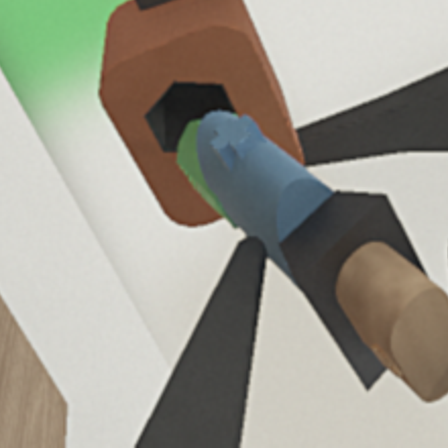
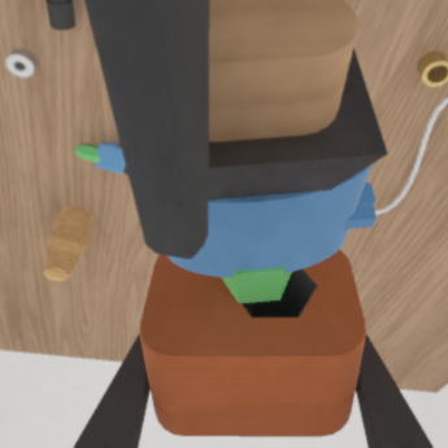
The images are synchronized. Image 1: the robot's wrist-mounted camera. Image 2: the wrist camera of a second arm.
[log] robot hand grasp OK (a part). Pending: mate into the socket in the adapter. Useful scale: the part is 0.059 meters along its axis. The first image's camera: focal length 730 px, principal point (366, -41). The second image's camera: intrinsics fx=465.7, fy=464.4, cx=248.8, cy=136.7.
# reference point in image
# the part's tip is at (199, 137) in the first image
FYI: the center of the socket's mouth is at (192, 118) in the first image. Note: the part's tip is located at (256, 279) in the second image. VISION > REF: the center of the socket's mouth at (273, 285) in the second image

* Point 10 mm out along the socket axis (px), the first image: (195, 153)
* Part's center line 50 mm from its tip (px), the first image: (381, 299)
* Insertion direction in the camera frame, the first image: [-0.26, -0.36, 0.89]
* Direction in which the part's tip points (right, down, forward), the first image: [-0.61, -0.20, 0.77]
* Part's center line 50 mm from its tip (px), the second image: (255, 98)
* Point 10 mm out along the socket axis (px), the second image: (274, 245)
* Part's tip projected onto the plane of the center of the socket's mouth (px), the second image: (256, 285)
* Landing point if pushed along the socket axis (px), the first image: (199, 132)

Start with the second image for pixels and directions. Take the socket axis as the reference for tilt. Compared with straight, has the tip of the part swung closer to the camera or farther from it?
farther

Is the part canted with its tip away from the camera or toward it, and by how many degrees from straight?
Tip away from the camera, 23°

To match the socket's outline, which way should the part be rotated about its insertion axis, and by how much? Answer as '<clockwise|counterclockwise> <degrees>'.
clockwise 5

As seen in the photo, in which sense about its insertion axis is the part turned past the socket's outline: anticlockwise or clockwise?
anticlockwise

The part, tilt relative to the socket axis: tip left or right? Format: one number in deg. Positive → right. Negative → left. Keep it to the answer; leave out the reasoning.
0

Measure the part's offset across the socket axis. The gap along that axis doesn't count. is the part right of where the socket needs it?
no

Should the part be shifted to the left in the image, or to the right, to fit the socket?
It should be shifted to the right.

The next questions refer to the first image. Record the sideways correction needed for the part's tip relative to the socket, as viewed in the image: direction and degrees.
Right, 22°

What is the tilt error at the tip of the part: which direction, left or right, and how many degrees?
Left, 22°
